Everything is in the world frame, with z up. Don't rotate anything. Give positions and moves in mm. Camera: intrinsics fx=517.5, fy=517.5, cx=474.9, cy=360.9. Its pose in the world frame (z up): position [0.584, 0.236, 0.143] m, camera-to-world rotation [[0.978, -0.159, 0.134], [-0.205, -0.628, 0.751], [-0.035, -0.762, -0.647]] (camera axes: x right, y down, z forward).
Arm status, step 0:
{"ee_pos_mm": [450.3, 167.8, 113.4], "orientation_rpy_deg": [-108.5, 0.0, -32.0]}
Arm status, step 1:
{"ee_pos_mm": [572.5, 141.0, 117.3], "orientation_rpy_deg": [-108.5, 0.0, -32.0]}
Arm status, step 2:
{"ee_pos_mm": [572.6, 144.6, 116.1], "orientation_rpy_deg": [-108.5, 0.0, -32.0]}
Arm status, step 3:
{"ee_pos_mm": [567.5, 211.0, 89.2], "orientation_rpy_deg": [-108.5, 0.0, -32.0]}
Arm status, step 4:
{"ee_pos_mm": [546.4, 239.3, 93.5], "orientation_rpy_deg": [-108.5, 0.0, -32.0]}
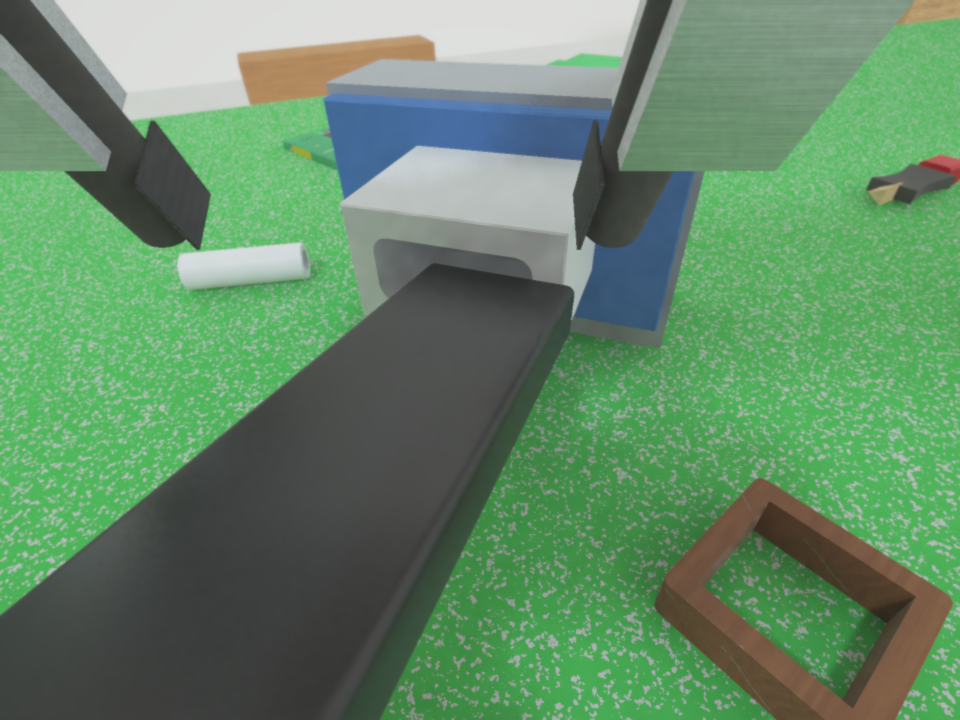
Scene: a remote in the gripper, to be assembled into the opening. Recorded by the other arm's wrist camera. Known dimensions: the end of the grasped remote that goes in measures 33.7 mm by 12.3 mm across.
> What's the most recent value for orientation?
[-108.5, 0.0, -32.0]

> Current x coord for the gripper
546.4 mm

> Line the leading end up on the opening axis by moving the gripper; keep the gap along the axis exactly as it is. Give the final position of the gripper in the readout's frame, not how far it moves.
[536.5, 245.6, 95.3]

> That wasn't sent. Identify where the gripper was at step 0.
[450.3, 167.8, 113.4]
